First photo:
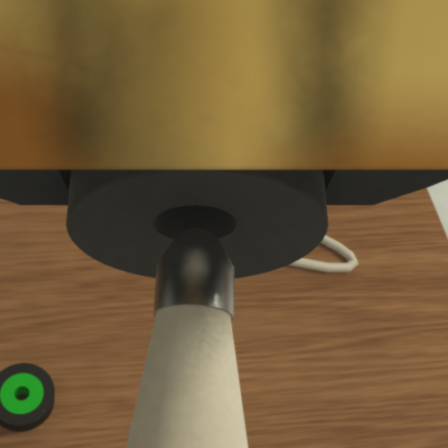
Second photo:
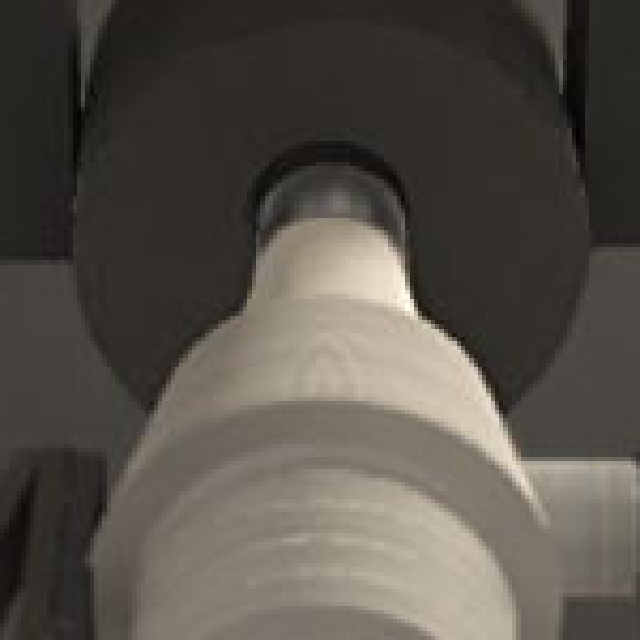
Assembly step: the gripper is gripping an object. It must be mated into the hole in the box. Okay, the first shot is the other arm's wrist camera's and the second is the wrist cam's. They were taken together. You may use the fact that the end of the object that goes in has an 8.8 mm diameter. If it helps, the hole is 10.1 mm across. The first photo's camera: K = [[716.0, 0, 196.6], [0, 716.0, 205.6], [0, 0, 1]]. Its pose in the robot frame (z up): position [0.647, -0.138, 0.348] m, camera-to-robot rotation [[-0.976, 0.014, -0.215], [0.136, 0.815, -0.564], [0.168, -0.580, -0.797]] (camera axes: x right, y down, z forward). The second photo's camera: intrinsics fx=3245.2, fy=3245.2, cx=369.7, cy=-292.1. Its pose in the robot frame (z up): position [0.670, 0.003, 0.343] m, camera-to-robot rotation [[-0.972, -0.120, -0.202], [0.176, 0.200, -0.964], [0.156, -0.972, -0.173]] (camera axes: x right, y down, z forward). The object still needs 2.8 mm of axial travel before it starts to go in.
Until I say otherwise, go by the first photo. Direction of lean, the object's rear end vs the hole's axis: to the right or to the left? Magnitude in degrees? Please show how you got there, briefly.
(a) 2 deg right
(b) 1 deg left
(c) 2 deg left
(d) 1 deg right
Leading end at [197, 236]
20 mm back along its center line: [189, 413]
If it were straight, that would be at [197, 412]
The difference has a component of 8.1 px to the left
At about 9.69 px/mm, that's 8.1 / 9.69 = 0.8 mm
Its rear end leans asin(0.8 / 20) = 2° that way, so its leading end points to the right
=> c
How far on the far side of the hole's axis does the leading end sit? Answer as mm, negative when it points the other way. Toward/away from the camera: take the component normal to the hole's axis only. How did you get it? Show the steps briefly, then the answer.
The first photo: leading end at [197, 236], hole at [194, 224]
The second photo: leading end at [332, 196], hole at [327, 213]
Let g be the gap along the axis, d the offset away from the first photo's camera, and s the offset to the right in the first photo
s ≈ 0.2 mm
In the first photo it looks 1.3 mm out along the axis: 0.9 g + 0.43 d = 1.3
In the second photo it looks -1.0 mm out along the axis: 0.47 g + 0.88 d + 0.04 s = -1.0
Solving: g = 2.7 mm, d = -2.6 mm
=> -2.6
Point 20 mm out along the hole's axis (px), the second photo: [337, 383]
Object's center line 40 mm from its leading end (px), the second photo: [323, 596]
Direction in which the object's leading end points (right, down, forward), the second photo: [0.00, -0.35, 0.94]
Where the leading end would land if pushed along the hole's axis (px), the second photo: [331, 175]
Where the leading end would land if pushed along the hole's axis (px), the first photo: [197, 214]
